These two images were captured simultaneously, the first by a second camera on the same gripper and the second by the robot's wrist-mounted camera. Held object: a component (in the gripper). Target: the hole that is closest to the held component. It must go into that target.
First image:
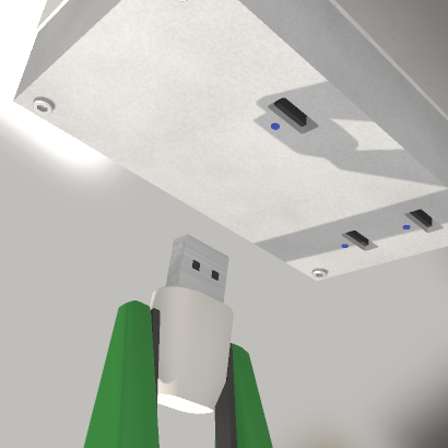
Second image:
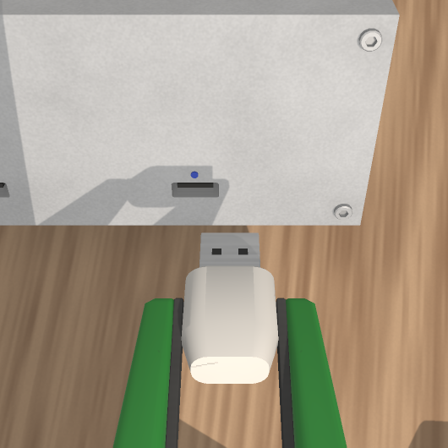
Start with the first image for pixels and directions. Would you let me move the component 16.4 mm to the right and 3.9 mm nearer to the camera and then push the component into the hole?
Yes. It's already straight, so go ahead.
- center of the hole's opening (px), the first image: (293, 116)
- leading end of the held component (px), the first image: (201, 248)
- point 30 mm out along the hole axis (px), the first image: (284, 232)
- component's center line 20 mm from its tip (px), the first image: (188, 340)
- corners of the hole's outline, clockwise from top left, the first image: (266, 106), (283, 96), (319, 126), (302, 134)
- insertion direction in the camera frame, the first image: [0.14, -0.87, 0.47]
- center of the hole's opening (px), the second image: (195, 190)
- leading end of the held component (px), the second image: (229, 239)
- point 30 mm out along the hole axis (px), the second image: (189, 273)
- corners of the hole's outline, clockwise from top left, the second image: (171, 182), (218, 182), (218, 197), (172, 197)
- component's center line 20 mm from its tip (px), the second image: (229, 314)
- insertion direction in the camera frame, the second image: [0.00, -0.65, 0.76]
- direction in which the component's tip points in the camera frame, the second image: [0.00, -0.65, 0.76]
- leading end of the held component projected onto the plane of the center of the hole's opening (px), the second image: (229, 146)
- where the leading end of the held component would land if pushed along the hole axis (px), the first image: (220, 120)
